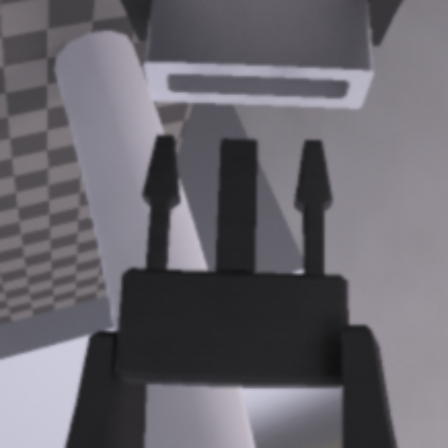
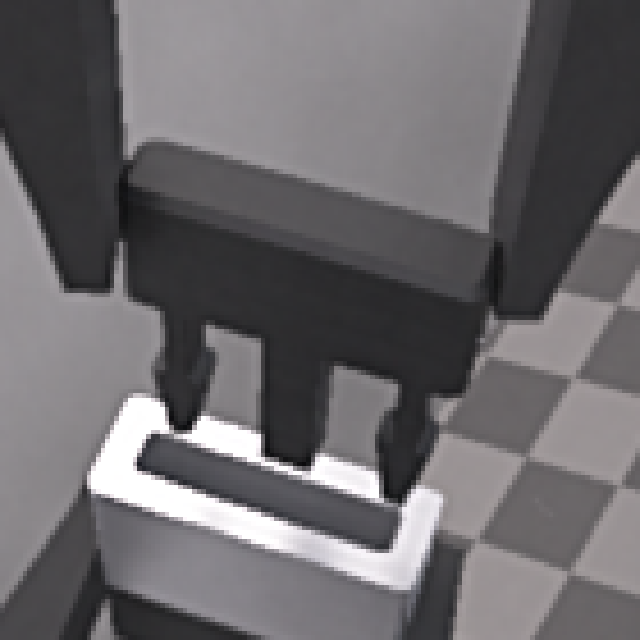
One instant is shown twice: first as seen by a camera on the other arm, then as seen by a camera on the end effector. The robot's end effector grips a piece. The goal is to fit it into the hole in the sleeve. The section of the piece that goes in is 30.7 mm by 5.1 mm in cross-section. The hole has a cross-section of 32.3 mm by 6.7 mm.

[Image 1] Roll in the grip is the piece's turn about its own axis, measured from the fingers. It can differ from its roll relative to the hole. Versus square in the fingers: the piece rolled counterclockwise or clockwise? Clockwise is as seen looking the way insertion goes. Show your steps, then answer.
Across its leading end, its midline runs from [157, 141] to [321, 146]
Square in the fingers, that would run from [162, 151] to [320, 136]
So it's rolled about 16° clockwise
Answer: Clockwise

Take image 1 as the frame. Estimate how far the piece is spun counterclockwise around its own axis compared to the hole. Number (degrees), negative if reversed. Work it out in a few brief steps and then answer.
Across its leading end, its midline runs from [157, 141] to [321, 146]
Matched to the hole, that would run from [157, 141] to [321, 146]
So it's rolled about 0°
Answer: 0

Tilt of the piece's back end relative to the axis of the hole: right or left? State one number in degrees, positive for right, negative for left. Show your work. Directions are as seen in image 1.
Leading end at [239, 143]
30 mm back along its center line: [233, 321]
If it were straight, that would be at [233, 321]
The difference has a component of 0.1 px right
At about 6.57 px/mm, that's 0.1 / 6.57 = 0.0 mm
Its back end leans asin(0.0 / 30) = 0° that way
Answer: 0

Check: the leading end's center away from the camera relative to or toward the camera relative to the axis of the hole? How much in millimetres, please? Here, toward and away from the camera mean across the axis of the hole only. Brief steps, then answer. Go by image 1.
Image 1: leading end at [239, 143], hole at [257, 86]
Image 2: leading end at [291, 450], hole at [266, 490]
Let g be the gap along the axis, d the offset away from image 1's camera, and s the offset to the right in image 1
s ≈ -2.9 mm
In image 1 it looks 9.7 mm out along the axis: 0.86 g + 0.5 d + 0.01 s = 9.7
In image 2 it looks 4.5 mm out along the axis: 0.52 g + 0.82 d + 0.24 s = 4.5
Solving: g = 12.1 mm, d = -1.3 mm
Answer: Toward, 1.3 mm

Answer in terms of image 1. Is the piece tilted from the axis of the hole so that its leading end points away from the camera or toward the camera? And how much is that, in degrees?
0°

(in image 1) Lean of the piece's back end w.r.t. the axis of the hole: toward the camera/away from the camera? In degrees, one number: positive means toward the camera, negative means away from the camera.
0
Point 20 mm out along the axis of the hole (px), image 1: [255, 191]
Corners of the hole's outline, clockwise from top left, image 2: [148, 426], [407, 510], [389, 557], [127, 471]
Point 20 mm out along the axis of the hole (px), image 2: [271, 392]
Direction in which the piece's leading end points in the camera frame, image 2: [-0.04, 0.50, 0.86]
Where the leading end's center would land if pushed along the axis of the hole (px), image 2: [287, 506]
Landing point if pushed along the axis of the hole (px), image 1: [241, 82]

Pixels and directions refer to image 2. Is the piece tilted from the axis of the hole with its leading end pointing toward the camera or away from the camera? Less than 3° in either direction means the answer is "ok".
ok
